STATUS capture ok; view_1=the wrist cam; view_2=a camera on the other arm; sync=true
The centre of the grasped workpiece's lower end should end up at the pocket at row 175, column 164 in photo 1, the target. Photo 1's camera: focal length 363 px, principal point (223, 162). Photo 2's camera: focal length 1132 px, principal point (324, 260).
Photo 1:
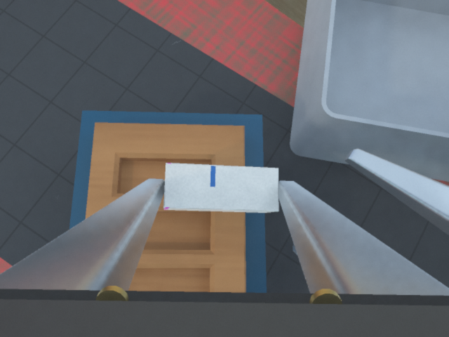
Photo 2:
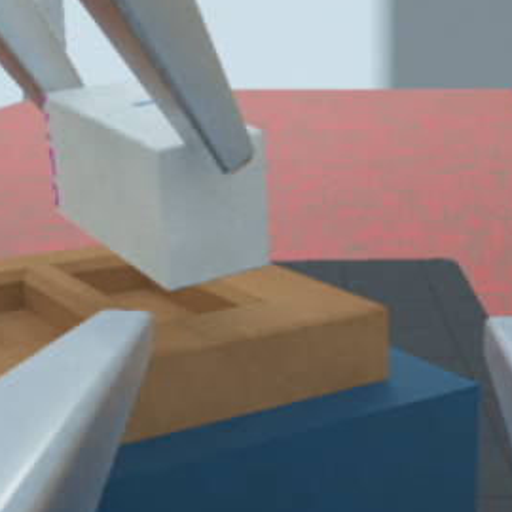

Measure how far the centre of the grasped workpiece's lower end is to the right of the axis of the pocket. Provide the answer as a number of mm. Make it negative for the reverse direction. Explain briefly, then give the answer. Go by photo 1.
Lower end at (215, 191), pocket at (164, 175)
Gap along the axis ≈ 14.1 mm
Pushed straight in, it lands at (214, 196)
Its miss has a component of 50.7 px to the right
Scale that way ≈ 2.1 px/mm
Offset = 50.7 / 2.1 = 24.1 mm
Answer: 24.1
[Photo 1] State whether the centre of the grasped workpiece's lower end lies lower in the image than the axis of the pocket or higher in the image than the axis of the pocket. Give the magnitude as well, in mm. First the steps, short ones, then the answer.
Lower end at (215, 191), pocket at (164, 175)
Gap along the axis ≈ 14.1 mm
Pushed straight in, it lands at (214, 196)
Its miss has a component of 21.3 px toward the bottom of the picture
Scale that way ≈ 2.07 px/mm
Offset = 21.3 / 2.07 = 10.3 mm
Answer: lower, 10.3 mm
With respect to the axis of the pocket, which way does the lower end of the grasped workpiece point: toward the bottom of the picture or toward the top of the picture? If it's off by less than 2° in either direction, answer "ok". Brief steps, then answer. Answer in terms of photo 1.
Lower end at (215, 191)
20 mm back along its center line: (222, 187)
If it were straight, that would be at (217, 182)
The difference has a component of 4.7 px toward the bottom of the picture
At about 2.57 px/mm, that's 4.7 / 2.57 = 1.8 mm
Its rear end leans asin(1.8 / 20) = 5° that way, so its lower end points toward the top of the picture
Answer: up
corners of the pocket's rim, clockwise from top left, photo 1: (118, 156), (211, 158), (211, 194), (116, 192)
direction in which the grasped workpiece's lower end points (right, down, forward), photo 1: [-0.15, 0.16, 0.98]
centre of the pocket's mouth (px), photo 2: (151, 281)
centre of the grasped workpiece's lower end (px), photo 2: (155, 238)
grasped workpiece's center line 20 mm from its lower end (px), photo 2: (144, 118)
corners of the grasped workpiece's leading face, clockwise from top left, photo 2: (56, 213), (144, 194), (269, 266), (168, 293)
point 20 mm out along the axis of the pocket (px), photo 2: (146, 176)
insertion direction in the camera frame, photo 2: [0.01, 0.97, 0.24]
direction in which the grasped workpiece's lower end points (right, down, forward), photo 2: [0.03, 0.93, 0.37]
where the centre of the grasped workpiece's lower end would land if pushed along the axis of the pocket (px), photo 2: (159, 321)
